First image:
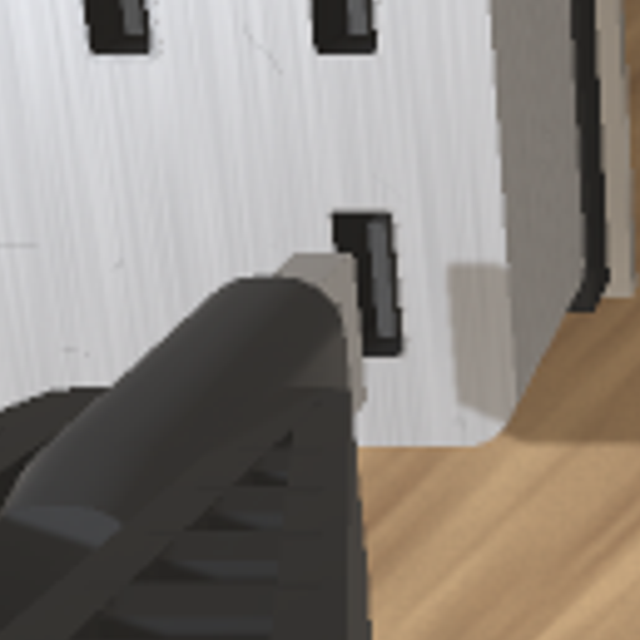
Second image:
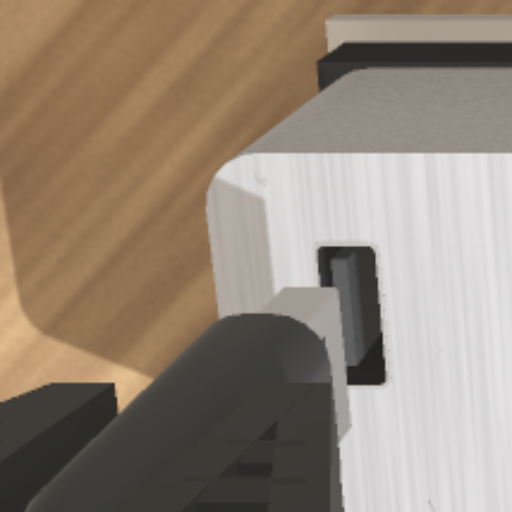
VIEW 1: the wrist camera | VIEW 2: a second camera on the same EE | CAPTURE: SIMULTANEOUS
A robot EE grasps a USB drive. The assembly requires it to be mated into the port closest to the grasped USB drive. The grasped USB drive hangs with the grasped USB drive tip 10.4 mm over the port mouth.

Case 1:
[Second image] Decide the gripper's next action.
It's lined up and straight, so push it straight in.
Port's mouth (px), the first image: [368, 283]
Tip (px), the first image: [331, 327]
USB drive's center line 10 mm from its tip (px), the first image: [291, 374]
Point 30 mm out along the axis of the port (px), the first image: [246, 424]
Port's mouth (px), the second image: [352, 316]
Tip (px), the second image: [317, 358]
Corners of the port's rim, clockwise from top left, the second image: [316, 246], [374, 246], [387, 384], [329, 384]
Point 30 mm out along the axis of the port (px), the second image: [237, 457]
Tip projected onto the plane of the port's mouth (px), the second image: [352, 315]
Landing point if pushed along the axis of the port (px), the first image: [368, 284]
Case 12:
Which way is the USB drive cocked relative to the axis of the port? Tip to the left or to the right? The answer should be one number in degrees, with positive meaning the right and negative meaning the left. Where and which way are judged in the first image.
0
